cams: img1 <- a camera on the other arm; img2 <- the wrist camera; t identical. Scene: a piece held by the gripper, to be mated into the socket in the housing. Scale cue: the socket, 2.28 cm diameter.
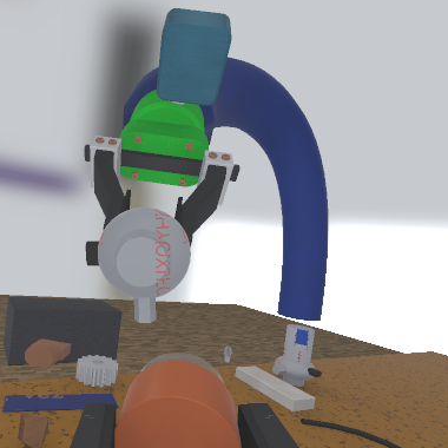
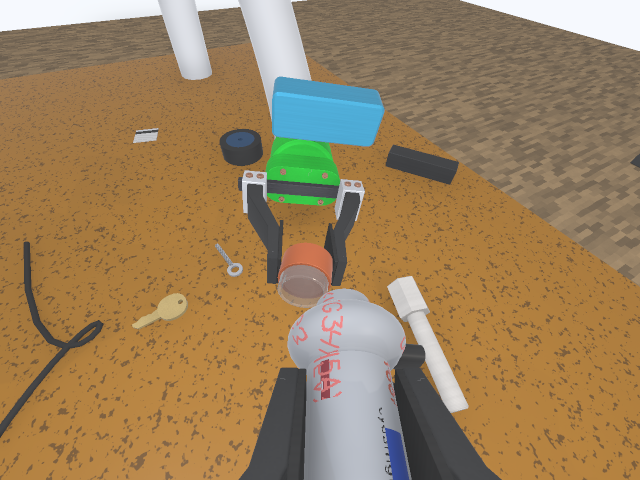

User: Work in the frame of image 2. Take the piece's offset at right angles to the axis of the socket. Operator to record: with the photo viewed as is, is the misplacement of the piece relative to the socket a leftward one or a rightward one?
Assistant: Rightward

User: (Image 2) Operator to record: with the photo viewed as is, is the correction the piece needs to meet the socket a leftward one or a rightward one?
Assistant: Leftward

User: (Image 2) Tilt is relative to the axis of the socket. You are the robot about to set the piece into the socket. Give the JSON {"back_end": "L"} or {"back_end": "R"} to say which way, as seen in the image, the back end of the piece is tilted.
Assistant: {"back_end": "R"}

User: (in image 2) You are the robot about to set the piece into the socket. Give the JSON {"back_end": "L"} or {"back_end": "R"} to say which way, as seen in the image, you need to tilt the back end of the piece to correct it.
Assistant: {"back_end": "L"}
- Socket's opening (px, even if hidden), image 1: (180, 393)
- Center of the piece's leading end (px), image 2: (342, 304)
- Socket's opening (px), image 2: (302, 293)
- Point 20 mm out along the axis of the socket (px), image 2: (296, 326)
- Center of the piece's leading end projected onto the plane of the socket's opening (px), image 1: (125, 282)

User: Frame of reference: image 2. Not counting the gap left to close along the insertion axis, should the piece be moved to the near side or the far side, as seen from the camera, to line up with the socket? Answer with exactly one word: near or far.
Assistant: far

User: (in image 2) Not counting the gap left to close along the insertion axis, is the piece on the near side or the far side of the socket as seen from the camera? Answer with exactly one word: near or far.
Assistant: near
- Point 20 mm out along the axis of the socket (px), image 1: (182, 360)
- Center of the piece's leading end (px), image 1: (141, 262)

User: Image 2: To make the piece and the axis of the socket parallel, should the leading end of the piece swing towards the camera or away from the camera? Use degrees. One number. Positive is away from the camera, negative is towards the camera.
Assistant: -1
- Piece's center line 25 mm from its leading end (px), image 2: (348, 372)
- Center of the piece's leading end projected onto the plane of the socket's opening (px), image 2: (345, 253)

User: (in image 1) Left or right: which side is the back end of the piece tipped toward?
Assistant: Left

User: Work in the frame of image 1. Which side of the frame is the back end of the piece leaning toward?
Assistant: Left

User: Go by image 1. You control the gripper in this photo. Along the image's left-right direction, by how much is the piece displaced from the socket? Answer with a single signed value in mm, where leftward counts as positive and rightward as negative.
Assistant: +24.3 mm

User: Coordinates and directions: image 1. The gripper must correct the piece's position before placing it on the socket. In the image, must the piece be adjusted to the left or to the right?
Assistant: To the right
